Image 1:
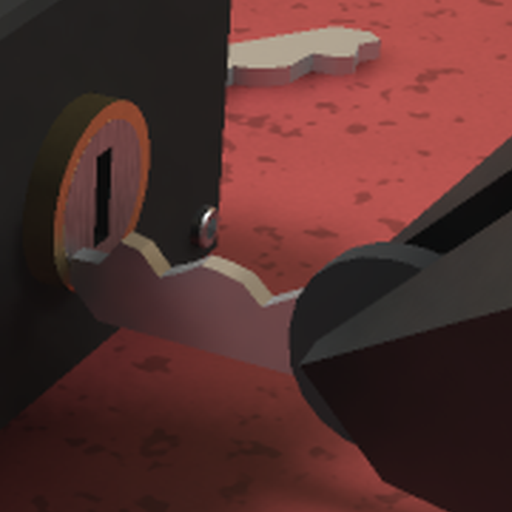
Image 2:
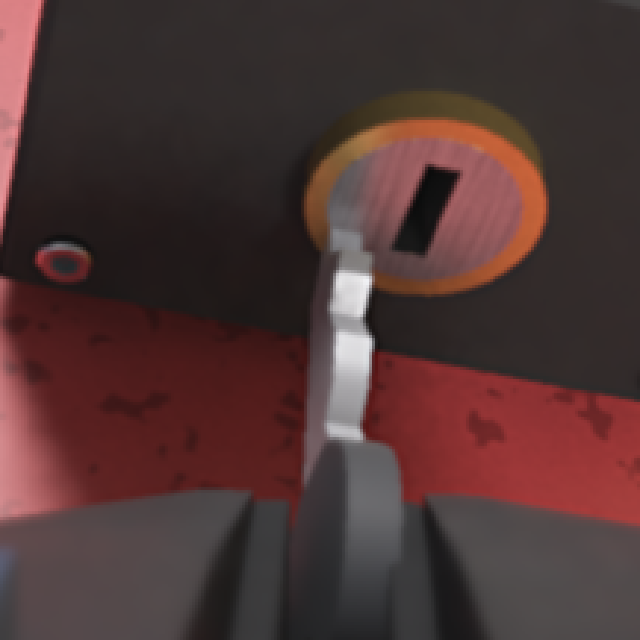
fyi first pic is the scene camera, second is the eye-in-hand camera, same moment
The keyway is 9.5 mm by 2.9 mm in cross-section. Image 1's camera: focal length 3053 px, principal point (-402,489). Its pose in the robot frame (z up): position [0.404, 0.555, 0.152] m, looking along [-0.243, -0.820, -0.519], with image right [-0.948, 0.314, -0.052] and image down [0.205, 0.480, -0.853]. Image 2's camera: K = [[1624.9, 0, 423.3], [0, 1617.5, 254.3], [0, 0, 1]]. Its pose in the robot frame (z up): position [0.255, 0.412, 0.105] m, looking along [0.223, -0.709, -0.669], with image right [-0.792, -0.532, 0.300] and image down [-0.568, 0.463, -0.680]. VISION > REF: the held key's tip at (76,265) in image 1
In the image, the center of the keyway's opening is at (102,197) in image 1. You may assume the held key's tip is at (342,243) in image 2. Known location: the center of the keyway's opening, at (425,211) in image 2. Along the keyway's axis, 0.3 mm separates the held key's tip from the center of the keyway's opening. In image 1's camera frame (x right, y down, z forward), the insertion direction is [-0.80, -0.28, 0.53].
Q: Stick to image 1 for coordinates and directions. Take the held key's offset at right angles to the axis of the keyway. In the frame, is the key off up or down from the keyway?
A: down

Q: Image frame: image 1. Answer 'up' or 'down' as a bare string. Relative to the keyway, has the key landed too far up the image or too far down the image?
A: down

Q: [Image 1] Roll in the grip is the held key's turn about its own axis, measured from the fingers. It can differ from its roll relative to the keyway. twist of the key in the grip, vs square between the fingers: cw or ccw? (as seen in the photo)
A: cw

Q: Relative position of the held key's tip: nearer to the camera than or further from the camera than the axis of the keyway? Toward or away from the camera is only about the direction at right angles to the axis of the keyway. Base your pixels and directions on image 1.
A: nearer

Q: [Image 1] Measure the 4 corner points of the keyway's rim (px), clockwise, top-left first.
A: (96,156), (111,145), (108,236), (93,248)

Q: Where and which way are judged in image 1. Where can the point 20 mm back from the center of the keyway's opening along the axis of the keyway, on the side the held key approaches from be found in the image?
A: (299,247)

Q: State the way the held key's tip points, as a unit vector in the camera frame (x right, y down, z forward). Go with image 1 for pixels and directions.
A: [-0.80, -0.28, 0.53]

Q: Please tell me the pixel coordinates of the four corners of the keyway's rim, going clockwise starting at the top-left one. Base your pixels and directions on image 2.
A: (425,163), (463,171), (424,257), (389,249)

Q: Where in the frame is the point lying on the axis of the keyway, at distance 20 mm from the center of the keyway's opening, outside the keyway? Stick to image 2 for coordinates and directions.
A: (430,413)

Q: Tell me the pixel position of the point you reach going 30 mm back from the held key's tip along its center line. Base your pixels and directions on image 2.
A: (333,568)

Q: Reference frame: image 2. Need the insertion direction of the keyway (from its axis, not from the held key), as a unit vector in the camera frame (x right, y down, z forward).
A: [-0.02, -0.70, 0.71]

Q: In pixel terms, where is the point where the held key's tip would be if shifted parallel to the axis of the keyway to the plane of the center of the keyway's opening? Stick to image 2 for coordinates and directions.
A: (342,239)

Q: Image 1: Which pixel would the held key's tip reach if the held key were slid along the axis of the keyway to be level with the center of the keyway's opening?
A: (73,264)
